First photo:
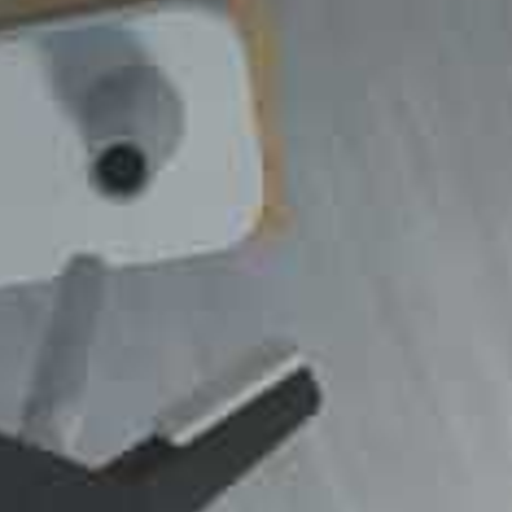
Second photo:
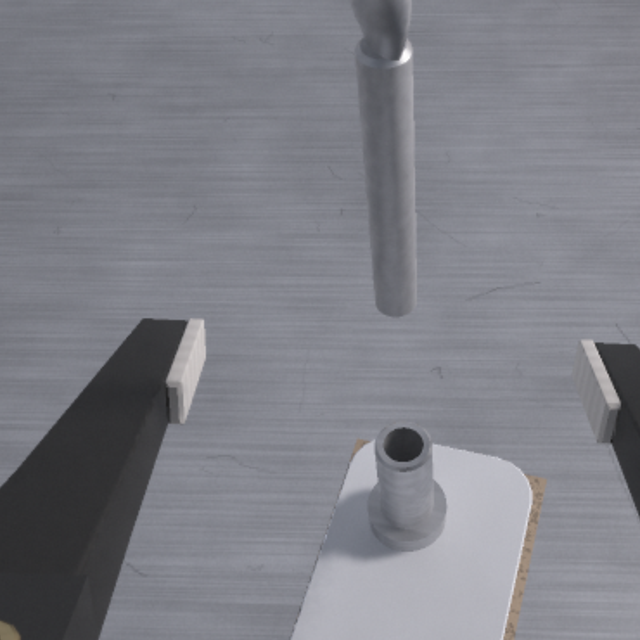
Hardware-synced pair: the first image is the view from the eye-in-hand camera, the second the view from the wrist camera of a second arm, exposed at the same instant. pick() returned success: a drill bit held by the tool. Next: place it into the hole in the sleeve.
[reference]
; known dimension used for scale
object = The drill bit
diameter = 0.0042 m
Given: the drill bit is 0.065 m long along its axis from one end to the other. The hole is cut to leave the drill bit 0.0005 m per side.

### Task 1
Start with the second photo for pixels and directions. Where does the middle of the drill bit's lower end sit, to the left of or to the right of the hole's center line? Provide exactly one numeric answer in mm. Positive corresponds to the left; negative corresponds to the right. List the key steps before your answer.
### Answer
Leading end at [396, 303], hole at [403, 444]
Gap along the axis ≈ 29.8 mm
Pushed straight in, it lands at [404, 452]
Its miss has a component of 0.9 px to the right
Scale that way ≈ 7.74 px/mm
Offset = 0.9 / 7.74 = 0.1 mm
Answer: -0.1
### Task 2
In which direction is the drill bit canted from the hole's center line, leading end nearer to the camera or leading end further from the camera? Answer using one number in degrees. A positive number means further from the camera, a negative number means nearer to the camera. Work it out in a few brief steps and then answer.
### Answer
If it were straight, the drill bit would be seen about 40° from end-on
It's seen about 39° from end-on
Its back end leans 40 - 39 = 1° nearer to the camera, so its leading end points further from the camera
Answer: 1
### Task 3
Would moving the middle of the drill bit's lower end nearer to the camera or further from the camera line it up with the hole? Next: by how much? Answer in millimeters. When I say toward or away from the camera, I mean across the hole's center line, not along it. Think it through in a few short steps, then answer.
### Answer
The second photo: leading end at [396, 303], hole at [403, 444]
The first photo: leading end at [87, 274], hole at [121, 168]
Let g be the gap along the axis, d the offset away from the second photo's camera, and s the offset to the right in the second photo
s ≈ 0.1 mm
In the second photo it looks 14.3 mm out along the axis: 0.51 g + 0.86 d = 14.3
In the first photo it looks 9.4 mm out along the axis: 0.29 g - 0.63 d + 0.72 s = 9.4
Solving: g = 29.8 mm, d = -1.1 mm
Answer: Further, 1.1 mm
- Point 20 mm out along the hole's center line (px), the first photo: [106, 231]
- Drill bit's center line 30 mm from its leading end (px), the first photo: [50, 424]
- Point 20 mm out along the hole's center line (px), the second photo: [398, 352]
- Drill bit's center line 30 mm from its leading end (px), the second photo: [382, 37]
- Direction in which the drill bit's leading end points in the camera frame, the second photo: [0.03, 0.52, 0.85]
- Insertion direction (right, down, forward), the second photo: [0.03, 0.52, 0.85]
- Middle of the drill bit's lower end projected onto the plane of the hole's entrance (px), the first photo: [112, 174]
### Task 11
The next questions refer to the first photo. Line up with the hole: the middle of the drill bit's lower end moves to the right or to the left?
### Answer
Right
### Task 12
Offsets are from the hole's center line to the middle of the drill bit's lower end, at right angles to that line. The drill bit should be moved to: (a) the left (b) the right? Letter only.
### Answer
b
